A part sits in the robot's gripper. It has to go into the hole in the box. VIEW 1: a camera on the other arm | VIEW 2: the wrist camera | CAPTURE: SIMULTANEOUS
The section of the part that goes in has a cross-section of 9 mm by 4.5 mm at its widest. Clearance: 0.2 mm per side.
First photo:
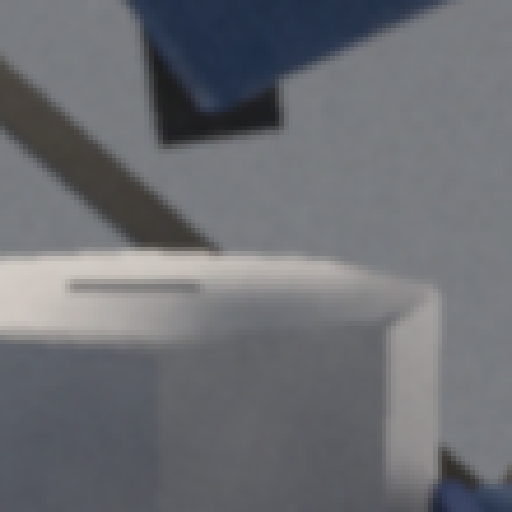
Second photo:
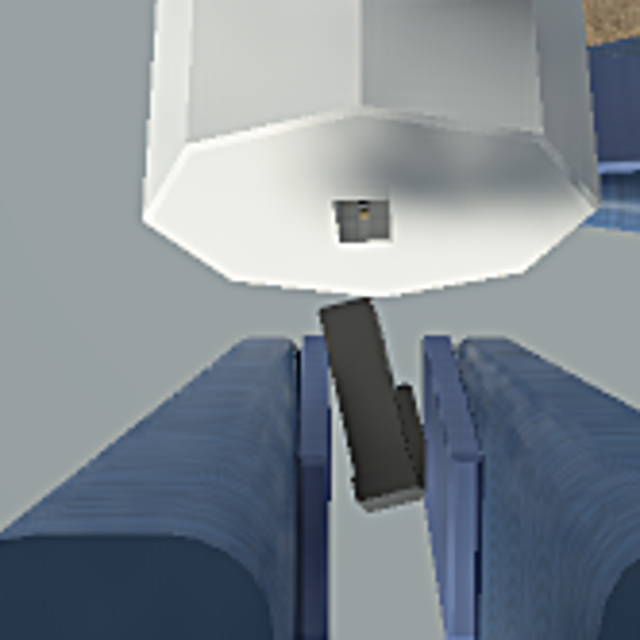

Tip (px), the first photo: (218,133)
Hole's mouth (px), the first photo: (135,286)
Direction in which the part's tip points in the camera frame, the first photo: [0.12, 0.95, 0.28]
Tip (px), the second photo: (349,312)
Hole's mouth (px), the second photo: (363,221)
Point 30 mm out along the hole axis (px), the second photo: (367,560)
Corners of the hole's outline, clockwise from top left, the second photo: (333,201), (389,199), (392,241), (339,242)
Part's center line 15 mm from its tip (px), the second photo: (389,490)
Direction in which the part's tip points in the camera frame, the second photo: [-0.23, -0.90, 0.36]
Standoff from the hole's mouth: 11 mm
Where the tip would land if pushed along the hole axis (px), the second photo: (348,194)
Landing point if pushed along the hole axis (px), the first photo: (217,283)
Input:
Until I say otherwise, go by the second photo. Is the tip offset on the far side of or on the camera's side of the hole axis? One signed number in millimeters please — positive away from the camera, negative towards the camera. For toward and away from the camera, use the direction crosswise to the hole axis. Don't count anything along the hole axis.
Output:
-6
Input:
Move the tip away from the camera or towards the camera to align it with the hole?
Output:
Away
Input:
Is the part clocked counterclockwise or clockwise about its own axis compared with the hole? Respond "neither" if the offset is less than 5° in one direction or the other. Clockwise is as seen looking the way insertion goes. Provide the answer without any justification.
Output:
neither
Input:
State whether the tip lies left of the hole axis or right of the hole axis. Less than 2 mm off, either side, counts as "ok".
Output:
ok
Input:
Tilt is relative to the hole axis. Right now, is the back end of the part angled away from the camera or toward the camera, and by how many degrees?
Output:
Away from the camera, 8 degrees
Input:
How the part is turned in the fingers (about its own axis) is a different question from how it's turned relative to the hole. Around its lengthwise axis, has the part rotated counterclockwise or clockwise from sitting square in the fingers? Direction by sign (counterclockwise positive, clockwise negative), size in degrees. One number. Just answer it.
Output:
7
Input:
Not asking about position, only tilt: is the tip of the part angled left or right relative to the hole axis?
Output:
Left
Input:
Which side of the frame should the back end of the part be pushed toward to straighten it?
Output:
Left
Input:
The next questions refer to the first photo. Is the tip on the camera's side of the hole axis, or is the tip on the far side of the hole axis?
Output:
Far side
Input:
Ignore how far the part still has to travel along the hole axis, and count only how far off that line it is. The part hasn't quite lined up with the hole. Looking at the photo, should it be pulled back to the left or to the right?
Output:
It should be pulled back to the left.
